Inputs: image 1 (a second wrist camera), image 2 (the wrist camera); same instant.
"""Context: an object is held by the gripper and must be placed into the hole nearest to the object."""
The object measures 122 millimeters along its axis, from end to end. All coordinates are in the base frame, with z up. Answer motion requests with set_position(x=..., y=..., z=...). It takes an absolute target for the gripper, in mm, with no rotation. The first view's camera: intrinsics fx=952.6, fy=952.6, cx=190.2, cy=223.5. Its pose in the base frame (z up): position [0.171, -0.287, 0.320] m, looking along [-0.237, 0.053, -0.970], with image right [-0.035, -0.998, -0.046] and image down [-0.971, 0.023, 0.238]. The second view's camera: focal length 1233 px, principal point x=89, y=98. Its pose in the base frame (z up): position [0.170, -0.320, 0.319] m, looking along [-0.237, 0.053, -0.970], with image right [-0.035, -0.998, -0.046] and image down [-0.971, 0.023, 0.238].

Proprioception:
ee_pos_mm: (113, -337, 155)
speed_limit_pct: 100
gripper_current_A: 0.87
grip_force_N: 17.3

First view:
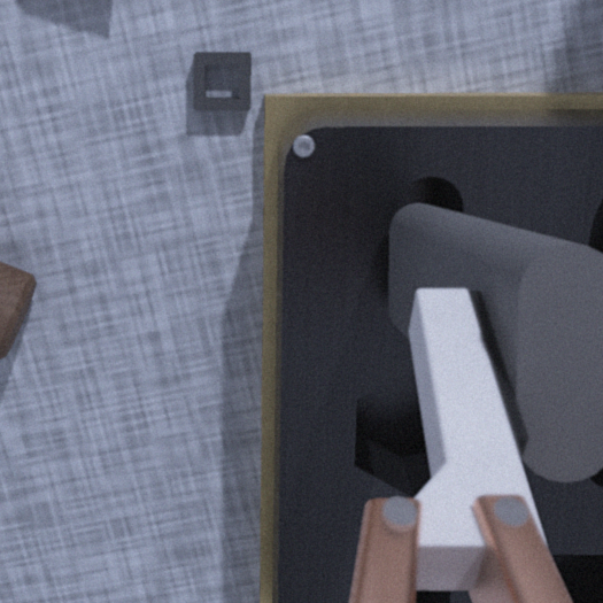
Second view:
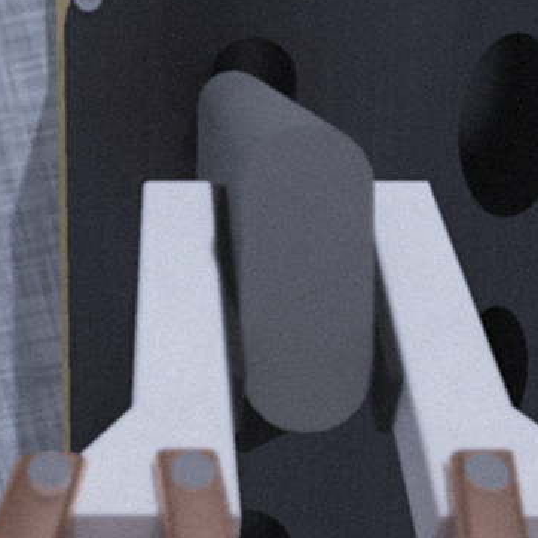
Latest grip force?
17.3 N
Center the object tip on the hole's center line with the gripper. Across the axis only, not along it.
set_position(x=117, y=-342, z=155)
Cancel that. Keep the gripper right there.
set_position(x=113, y=-337, z=155)
